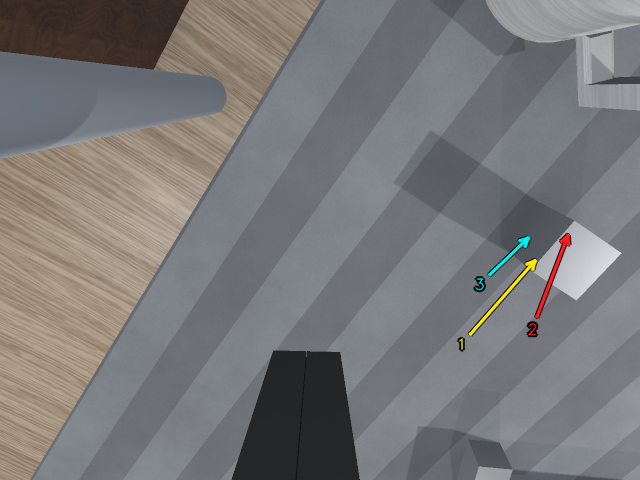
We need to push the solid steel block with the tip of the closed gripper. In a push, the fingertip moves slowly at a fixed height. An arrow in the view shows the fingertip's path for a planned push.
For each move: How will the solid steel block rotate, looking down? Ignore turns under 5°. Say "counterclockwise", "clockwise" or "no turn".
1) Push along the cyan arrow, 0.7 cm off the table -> clockwise
